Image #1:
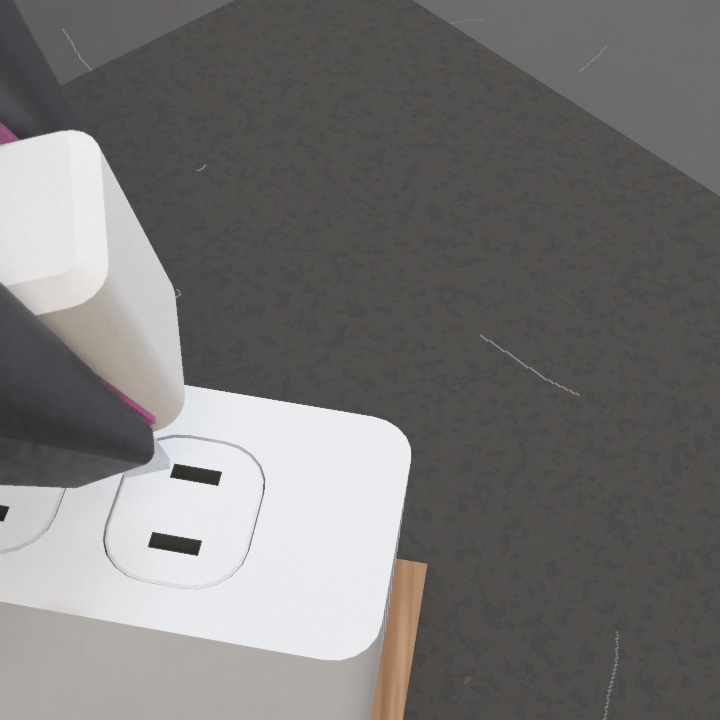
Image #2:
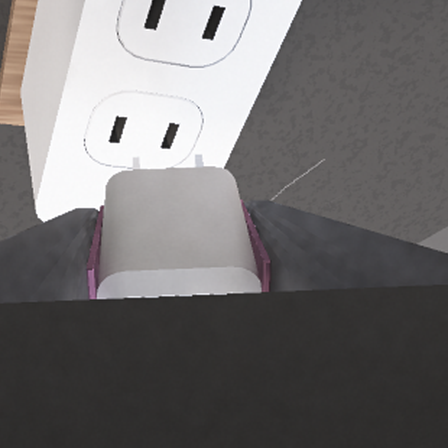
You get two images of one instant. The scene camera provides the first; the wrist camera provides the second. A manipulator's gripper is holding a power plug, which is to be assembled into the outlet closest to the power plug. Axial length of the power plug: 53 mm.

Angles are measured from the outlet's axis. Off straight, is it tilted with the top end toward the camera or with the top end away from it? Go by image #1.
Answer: Top toward
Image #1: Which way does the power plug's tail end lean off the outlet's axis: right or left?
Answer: Left
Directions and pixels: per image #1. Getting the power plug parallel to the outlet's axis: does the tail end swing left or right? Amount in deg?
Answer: Right, 14.0°
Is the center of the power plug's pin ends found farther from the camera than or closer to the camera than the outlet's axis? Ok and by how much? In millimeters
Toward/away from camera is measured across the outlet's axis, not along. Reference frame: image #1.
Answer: Farther, 1.5 mm
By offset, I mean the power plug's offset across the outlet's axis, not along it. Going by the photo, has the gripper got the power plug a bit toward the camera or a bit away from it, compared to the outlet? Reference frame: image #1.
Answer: A bit away from the camera, 1.5 mm.
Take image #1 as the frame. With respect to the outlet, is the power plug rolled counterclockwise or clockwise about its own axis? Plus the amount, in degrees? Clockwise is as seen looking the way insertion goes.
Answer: Counterclockwise, 17.7°
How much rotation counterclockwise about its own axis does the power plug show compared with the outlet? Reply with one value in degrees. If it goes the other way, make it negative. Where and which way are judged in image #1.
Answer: 17.7
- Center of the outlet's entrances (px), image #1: [185, 508]
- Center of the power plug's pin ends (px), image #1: [145, 428]
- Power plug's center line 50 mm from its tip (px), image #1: [9, 229]
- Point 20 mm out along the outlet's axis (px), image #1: [180, 426]
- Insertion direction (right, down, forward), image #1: [-0.06, 0.65, 0.76]
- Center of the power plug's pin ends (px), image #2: [167, 168]
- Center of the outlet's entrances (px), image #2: [144, 133]
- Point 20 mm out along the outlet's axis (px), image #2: [162, 191]
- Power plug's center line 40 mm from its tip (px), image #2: [176, 285]
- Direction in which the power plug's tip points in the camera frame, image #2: [-0.03, -0.56, 0.83]
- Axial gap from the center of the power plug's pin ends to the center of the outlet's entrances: 18.2 mm
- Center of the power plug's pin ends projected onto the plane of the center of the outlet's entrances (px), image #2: [150, 115]
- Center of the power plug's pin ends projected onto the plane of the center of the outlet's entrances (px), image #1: [152, 503]
